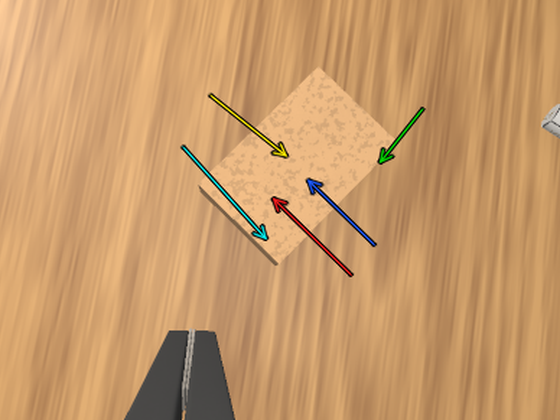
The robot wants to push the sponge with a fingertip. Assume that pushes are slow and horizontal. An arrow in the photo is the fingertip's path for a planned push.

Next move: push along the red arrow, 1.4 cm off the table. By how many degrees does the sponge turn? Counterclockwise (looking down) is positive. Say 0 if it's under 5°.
-26
